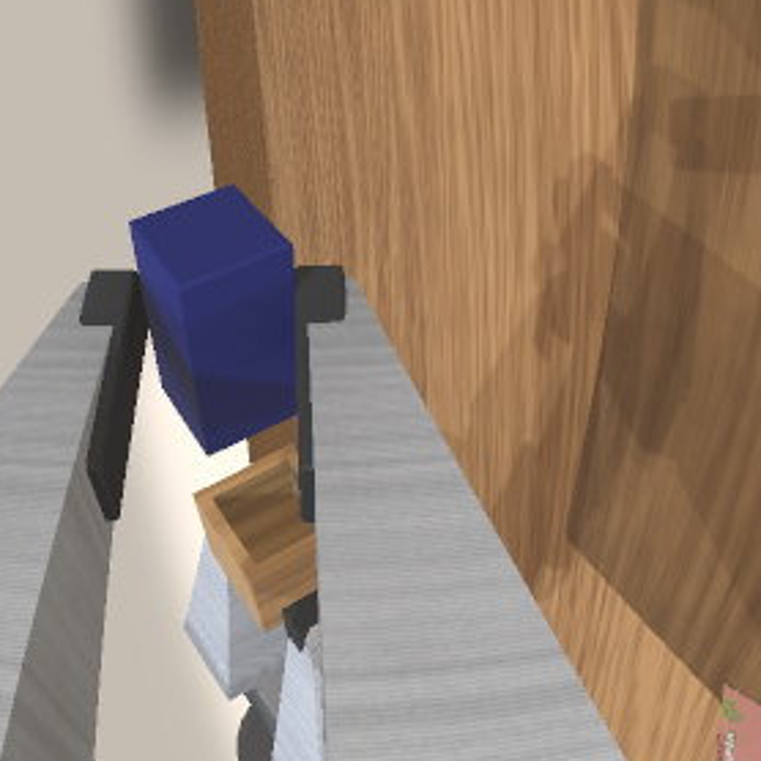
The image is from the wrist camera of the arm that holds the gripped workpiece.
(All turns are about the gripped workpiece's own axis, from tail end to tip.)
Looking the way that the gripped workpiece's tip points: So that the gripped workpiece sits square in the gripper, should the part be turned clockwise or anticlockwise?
Clockwise

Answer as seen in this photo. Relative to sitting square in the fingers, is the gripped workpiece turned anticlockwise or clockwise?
Anticlockwise
